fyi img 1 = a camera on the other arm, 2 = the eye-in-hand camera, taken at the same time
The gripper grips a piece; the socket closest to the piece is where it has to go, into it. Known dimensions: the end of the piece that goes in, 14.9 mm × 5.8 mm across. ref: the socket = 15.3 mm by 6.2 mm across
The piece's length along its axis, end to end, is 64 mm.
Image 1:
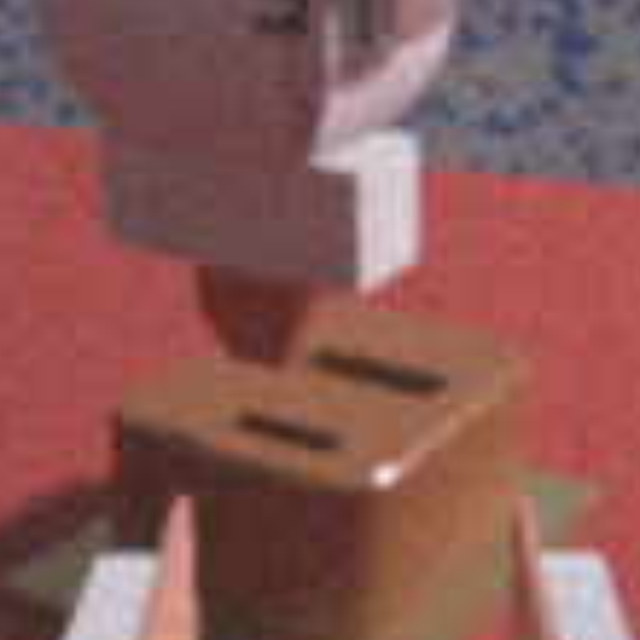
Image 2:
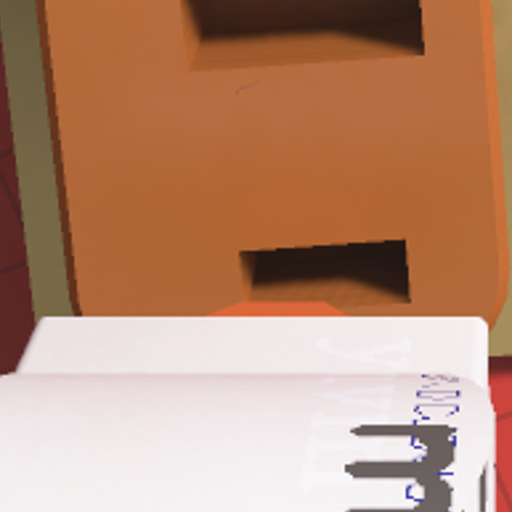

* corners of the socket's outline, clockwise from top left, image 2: [238, 251], [405, 239], [410, 302], [245, 315]
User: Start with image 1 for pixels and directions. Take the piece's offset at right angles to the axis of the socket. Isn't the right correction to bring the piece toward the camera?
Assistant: Yes
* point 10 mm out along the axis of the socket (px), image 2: [320, 315]
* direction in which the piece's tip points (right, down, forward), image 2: [0.00, -0.31, 0.95]
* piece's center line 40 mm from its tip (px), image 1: [248, 52]
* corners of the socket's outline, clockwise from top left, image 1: [218, 425], [243, 409], [348, 437], [325, 454]
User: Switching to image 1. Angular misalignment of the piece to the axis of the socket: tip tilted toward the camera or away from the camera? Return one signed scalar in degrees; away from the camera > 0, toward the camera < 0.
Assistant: +3
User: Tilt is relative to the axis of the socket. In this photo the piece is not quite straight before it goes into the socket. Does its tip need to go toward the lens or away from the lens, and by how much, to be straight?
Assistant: Toward the lens, 3°
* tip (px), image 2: [283, 317]
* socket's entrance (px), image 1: [283, 431]
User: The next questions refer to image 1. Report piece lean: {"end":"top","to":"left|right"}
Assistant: {"end":"top","to":"left"}
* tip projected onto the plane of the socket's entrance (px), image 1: [259, 426]
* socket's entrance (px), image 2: [325, 277]
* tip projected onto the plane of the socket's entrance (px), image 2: [289, 283]
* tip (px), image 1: [262, 361]
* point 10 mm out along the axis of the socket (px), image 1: [287, 358]
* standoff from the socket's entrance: 9.0 mm
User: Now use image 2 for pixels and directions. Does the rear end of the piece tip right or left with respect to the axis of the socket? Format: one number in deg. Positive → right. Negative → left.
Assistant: -2
